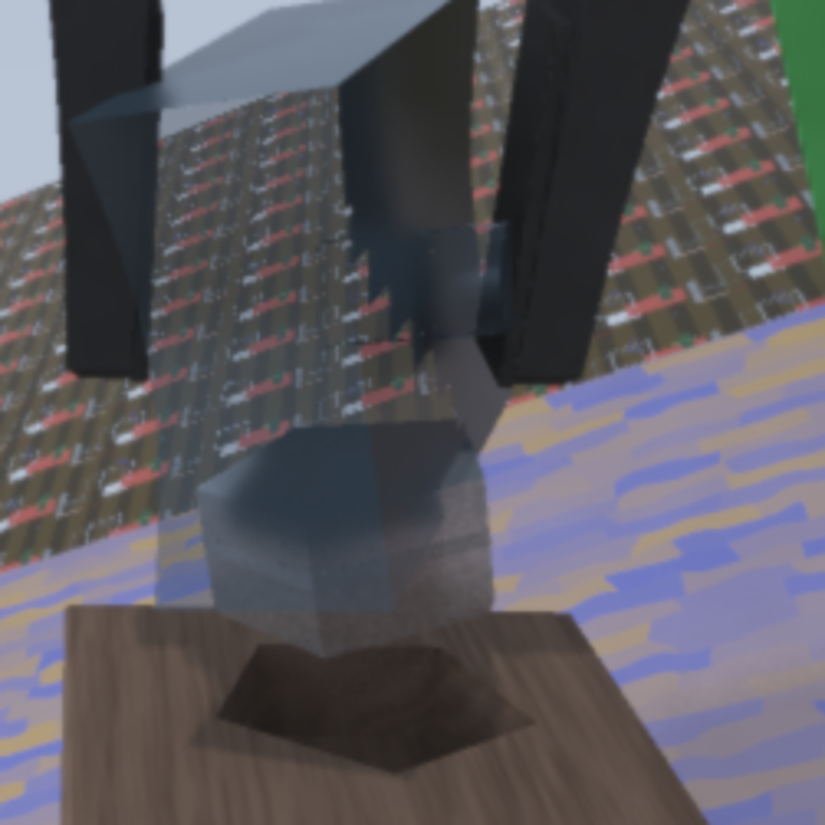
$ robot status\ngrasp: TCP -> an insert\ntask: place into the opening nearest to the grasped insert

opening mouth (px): [368, 698]
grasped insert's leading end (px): [362, 595]
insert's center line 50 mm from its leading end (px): [305, 115]
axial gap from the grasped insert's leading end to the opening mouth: 11.4 mm
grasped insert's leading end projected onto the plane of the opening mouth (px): [352, 692]
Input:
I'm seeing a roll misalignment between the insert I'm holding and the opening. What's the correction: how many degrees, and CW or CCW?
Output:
23° CCW
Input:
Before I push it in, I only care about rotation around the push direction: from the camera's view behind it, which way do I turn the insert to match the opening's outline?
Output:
Counterclockwise
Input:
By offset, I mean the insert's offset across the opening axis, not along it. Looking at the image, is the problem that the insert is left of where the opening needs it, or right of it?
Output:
It's left of it.
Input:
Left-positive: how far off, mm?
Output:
1.7 mm
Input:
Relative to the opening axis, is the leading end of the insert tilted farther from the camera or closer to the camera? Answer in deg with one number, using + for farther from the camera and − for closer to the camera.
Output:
3
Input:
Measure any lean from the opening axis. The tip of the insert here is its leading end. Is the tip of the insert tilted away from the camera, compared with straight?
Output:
Yes
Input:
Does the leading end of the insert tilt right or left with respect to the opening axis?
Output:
right
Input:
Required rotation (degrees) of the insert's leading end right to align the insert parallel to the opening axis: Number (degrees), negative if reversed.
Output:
-11
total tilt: 12°
